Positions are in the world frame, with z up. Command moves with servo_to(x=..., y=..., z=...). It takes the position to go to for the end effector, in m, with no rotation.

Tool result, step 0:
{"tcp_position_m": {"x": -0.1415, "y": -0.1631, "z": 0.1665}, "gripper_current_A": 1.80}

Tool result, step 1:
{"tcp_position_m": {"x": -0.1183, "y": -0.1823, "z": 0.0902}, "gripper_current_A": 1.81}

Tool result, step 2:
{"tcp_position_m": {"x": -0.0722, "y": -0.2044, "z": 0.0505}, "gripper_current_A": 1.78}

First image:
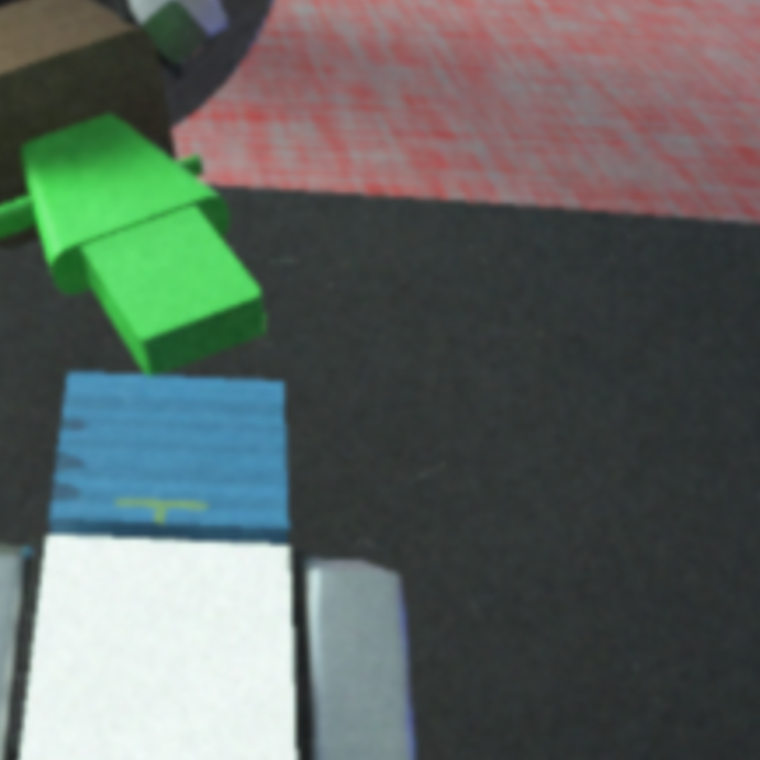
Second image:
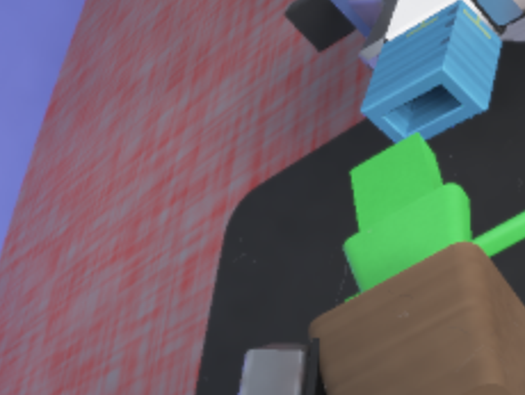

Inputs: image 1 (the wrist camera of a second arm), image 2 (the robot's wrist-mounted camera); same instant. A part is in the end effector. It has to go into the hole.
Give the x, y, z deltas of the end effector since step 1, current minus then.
{"x": 0.0461, "y": -0.0221, "z": -0.0397}

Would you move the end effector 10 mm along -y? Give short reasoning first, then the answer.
Now at {"x": -0.0722, "y": -0.2044, "z": 0.0505}
Move by {"x": 0.0000, "y": -0.0100, "z": 0.0000}
x: -0.0722 + 0.0000 = -0.0722
y: -0.2044 - 0.0100 = -0.2144
z: 0.0505 + 0.0000 = 0.0505
=> servo_to(x=-0.0722, y=-0.2144, z=0.0505)
